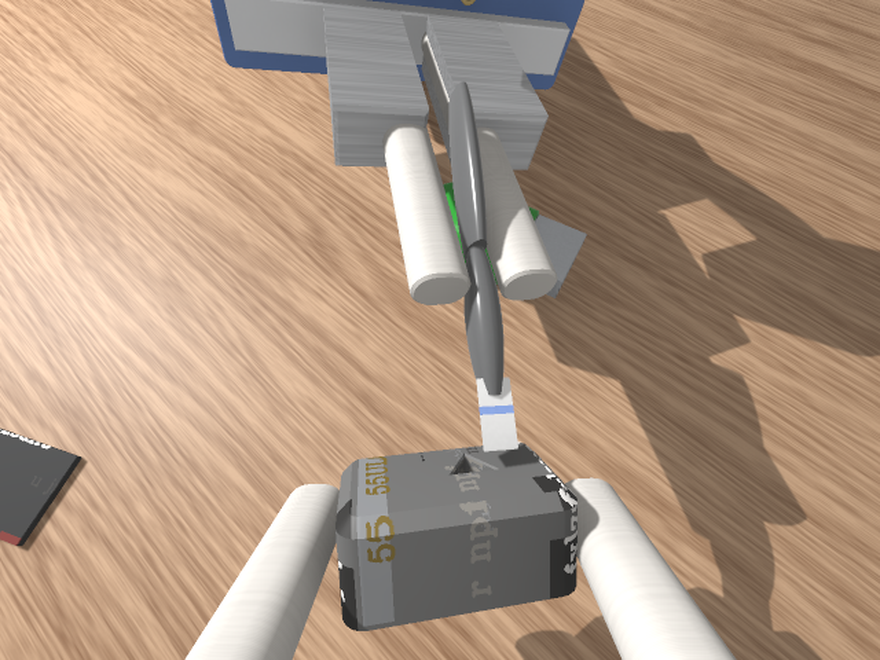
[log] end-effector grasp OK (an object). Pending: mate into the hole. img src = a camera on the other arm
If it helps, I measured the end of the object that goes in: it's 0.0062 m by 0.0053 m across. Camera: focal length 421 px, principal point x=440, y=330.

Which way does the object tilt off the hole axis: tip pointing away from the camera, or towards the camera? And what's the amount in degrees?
25° towards
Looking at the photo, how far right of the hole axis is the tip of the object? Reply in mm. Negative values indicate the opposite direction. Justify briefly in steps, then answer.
Tip at x=497, y=450, hole at x=471, y=465
Gap along the axis ≈ 2.7 mm
Pushed straight in, it lands at x=497, y=465
Its miss has a component of 26.8 px right
Scale that way ≈ 5.86 px/mm
Offset = 26.8 / 5.86 = 4.6 mm
Answer: 4.6
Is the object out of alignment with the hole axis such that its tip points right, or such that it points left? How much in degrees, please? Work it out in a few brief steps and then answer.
Tip at x=497, y=450
50 mm back along its center line: x=469, y=196
If it were straight, that would be at x=492, y=141
The difference has a component of 23.7 px left
At about 5.63 px/mm, that's 23.7 / 5.63 = 4.2 mm
Its rear end leans asin(4.2 / 50) = 5° that way, so its tip points right
Answer: 5° right
